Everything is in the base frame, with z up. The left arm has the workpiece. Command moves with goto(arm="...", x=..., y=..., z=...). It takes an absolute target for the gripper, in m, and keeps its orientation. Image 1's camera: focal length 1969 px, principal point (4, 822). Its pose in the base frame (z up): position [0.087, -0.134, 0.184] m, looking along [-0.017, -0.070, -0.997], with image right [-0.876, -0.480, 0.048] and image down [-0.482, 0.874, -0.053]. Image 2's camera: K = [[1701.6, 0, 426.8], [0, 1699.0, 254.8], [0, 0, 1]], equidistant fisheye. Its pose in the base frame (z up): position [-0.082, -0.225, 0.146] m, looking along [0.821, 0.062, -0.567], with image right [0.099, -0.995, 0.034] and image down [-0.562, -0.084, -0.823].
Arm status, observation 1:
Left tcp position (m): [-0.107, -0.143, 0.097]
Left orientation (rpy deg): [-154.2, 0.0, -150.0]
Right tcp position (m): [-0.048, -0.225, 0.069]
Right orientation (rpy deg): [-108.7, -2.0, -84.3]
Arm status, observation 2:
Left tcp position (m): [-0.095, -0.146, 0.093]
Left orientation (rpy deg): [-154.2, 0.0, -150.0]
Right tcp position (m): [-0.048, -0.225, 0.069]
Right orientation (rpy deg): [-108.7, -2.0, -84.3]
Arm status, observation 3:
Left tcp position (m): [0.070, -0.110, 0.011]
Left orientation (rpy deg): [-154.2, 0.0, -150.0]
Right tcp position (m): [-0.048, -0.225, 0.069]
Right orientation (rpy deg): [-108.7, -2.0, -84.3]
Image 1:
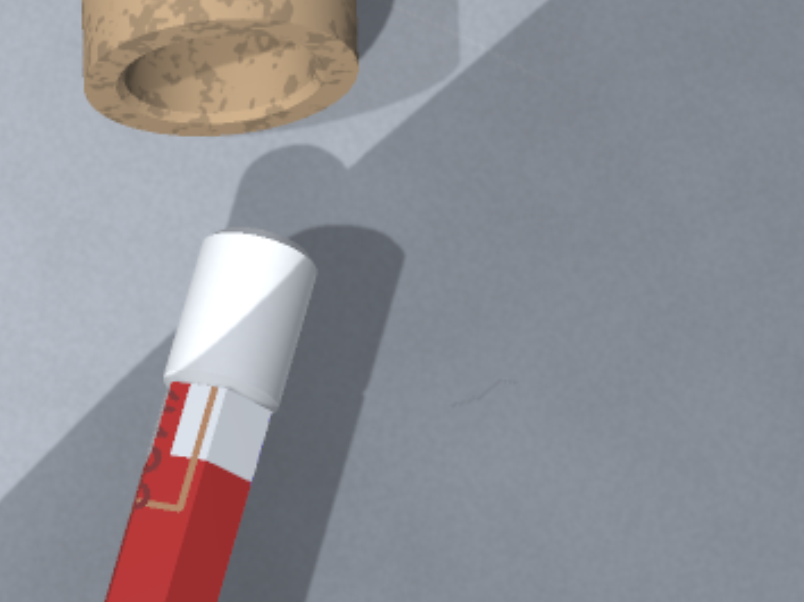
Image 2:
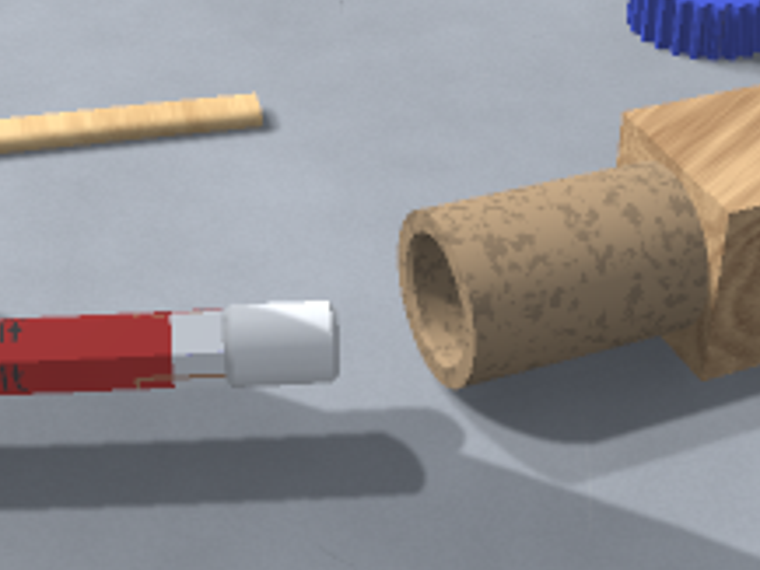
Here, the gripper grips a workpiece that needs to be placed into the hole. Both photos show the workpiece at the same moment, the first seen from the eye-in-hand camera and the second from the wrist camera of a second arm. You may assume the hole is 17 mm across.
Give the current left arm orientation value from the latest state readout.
[-154.2, 0.0, -150.0]
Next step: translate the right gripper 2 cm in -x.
goto(arm="right", x=-0.068, y=-0.225, z=0.069)
